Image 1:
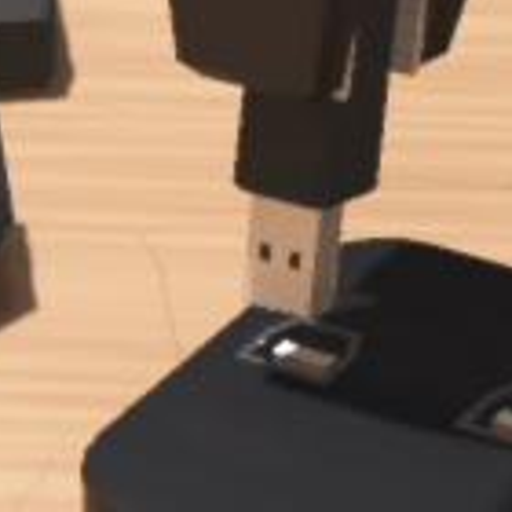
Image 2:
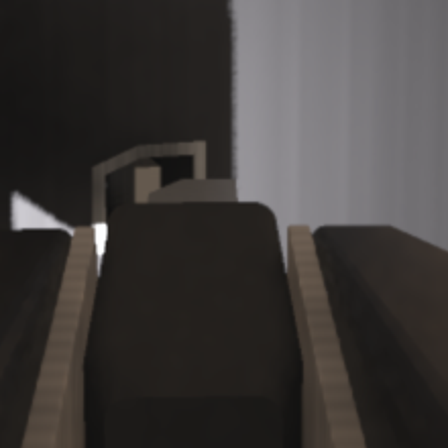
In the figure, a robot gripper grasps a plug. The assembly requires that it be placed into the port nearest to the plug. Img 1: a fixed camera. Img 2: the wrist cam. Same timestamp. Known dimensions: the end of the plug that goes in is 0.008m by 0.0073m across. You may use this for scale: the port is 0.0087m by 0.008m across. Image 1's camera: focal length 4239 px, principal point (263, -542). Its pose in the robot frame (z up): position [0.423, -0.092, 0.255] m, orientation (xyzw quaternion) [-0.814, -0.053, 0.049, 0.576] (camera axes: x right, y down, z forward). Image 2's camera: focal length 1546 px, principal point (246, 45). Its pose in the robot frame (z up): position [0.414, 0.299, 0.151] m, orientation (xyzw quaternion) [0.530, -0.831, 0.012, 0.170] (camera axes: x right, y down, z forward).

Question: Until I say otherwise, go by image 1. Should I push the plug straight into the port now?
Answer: Not yet. Tilt the plug's rear end 7° to the left and 13° toward the viewer, pivoting on its tip. Move the plug 1.3 mm to the right and 1.7 mm away from the viewer. Then slide it straight in.
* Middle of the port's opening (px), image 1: (305, 347)
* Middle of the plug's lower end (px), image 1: (292, 303)
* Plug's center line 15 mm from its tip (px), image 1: (308, 160)
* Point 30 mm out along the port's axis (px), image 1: (300, 87)
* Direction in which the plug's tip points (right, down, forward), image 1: [-0.11, 0.99, 0.10]
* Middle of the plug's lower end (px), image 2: (192, 224)
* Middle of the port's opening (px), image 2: (149, 205)
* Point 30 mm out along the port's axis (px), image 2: (252, 316)
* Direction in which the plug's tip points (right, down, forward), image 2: [-0.04, -0.18, 0.98]
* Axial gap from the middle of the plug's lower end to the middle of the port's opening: 6.3 mm
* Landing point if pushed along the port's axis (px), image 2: (173, 205)
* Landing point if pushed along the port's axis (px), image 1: (293, 356)
